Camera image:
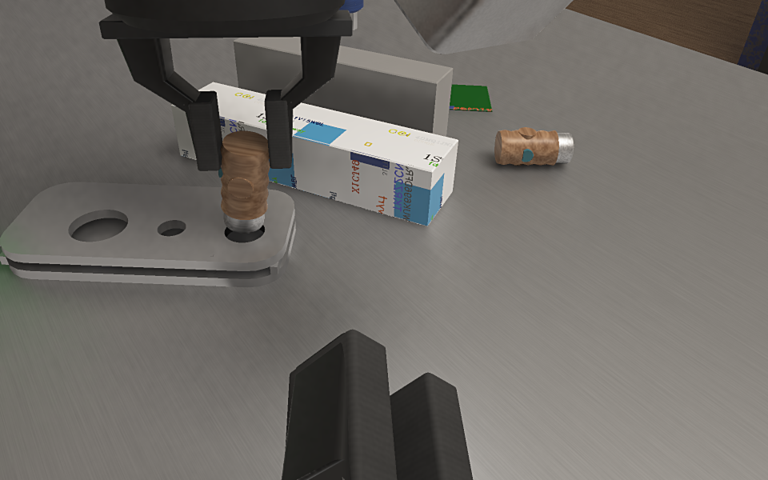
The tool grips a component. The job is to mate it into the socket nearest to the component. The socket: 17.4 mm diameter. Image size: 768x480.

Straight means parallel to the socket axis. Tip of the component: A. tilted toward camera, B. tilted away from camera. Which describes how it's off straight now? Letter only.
B

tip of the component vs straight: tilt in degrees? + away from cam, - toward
+6°

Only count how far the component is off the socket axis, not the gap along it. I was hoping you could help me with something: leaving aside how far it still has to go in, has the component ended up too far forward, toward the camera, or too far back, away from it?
back

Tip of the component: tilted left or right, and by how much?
Left by 6°

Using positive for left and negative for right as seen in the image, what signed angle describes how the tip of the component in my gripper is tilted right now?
6°

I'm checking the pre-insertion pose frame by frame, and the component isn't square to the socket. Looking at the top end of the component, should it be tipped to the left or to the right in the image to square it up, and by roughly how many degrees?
To the left, about 6°
